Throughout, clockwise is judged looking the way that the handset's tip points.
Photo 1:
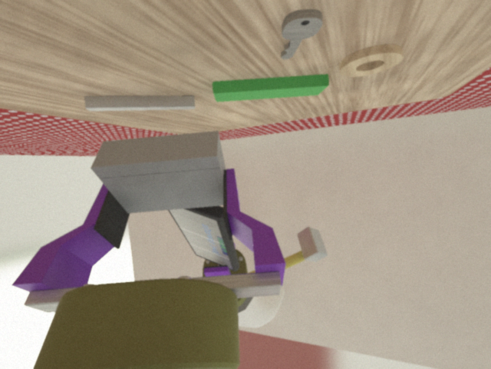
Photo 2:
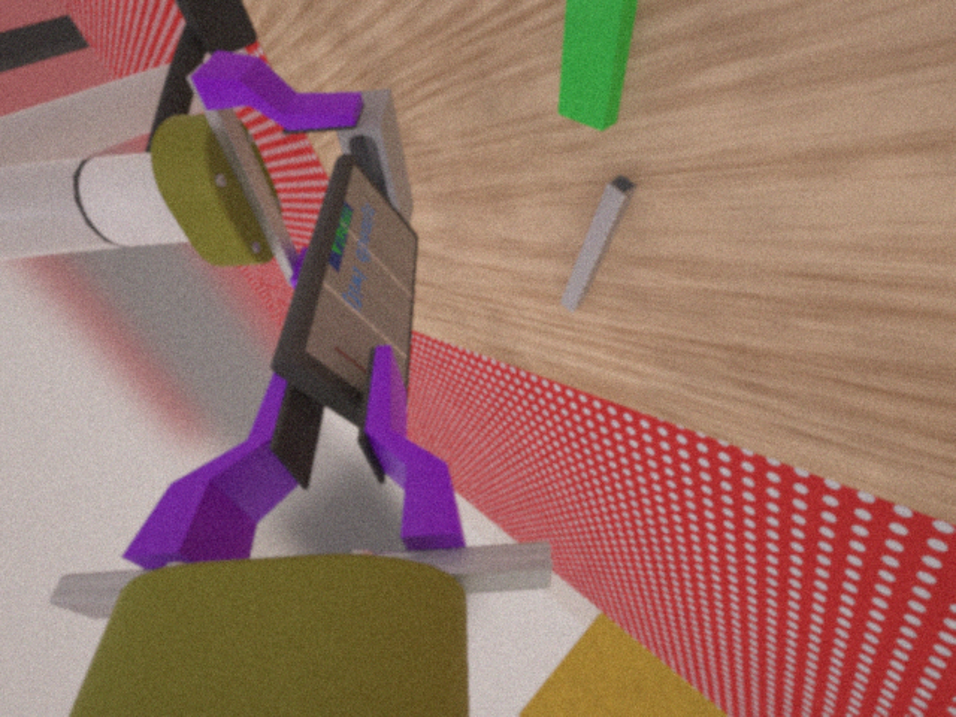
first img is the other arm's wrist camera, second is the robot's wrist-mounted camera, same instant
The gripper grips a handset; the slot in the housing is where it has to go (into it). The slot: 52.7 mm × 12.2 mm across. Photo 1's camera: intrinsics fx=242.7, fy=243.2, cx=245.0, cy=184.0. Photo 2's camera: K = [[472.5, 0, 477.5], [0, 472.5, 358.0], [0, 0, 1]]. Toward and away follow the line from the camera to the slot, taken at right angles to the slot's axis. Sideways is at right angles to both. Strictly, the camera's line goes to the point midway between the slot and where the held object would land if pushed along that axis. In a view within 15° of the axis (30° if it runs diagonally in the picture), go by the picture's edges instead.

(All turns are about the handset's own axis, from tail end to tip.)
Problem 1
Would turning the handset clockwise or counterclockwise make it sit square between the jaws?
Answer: clockwise
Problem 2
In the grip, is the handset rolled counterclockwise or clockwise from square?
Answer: counterclockwise
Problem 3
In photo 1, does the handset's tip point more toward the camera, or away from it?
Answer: toward
